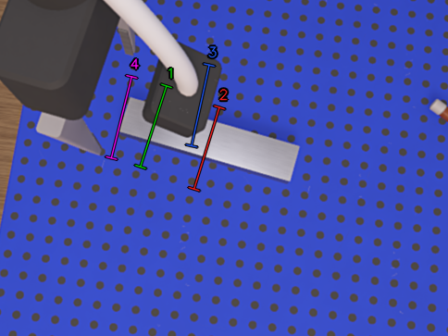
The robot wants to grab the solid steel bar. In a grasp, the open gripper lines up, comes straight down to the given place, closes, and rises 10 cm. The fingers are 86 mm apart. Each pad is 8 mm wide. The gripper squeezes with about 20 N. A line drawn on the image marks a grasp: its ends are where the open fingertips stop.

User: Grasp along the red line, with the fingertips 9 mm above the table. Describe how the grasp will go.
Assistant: It's held firmly, and lifts cleanly.
